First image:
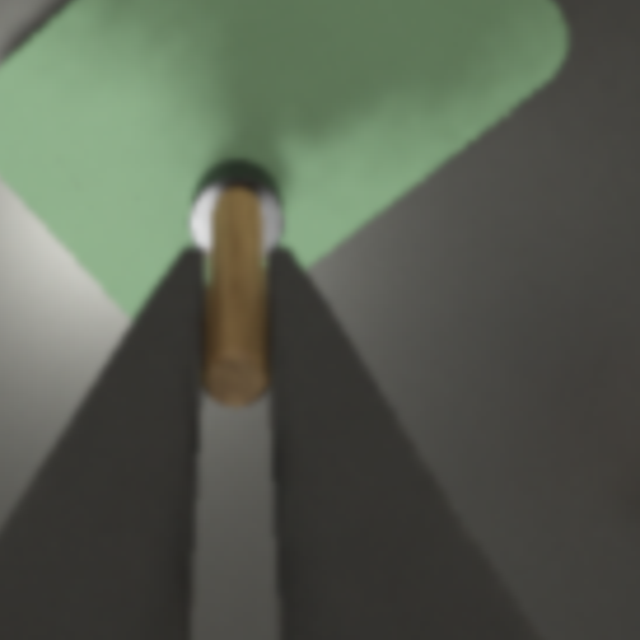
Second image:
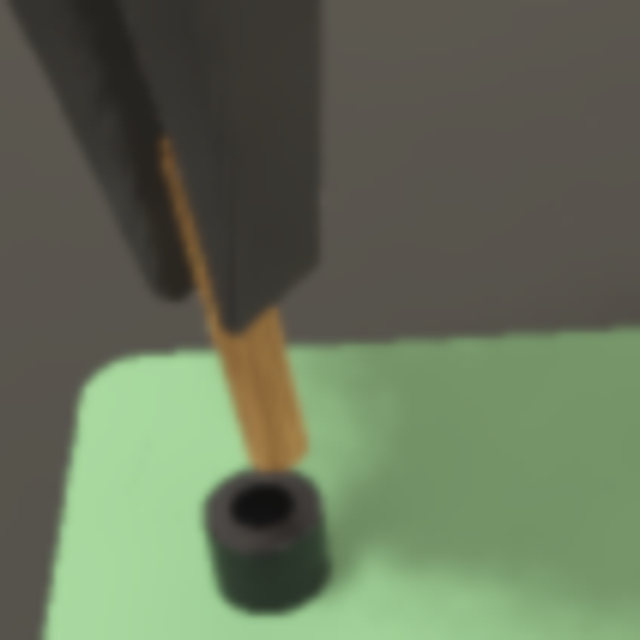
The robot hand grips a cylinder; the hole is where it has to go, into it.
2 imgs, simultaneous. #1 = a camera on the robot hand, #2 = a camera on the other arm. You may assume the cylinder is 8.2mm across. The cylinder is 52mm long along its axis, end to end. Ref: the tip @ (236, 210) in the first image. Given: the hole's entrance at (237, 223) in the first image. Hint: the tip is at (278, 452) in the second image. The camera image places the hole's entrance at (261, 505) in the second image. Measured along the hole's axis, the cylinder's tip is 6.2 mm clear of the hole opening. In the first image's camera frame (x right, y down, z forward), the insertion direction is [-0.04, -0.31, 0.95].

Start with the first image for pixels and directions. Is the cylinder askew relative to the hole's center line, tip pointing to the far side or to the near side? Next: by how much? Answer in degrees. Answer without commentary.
near side, 5 deg
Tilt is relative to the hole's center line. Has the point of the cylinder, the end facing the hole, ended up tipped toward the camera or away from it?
Toward the camera
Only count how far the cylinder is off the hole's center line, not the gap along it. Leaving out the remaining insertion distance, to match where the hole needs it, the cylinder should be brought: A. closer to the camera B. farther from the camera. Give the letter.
B
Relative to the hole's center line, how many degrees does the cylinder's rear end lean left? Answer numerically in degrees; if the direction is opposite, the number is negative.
1
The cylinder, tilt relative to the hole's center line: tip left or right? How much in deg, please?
right, 1 deg
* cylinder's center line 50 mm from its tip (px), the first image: (235, 375)
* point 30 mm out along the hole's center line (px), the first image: (238, 290)
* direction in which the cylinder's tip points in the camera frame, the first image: [-0.03, -0.40, 0.92]
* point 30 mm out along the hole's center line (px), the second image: (233, 327)
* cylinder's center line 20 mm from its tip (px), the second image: (248, 340)
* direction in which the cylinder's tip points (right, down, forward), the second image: [0.18, 0.61, 0.77]
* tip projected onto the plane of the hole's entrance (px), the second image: (283, 486)
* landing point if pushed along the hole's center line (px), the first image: (236, 199)
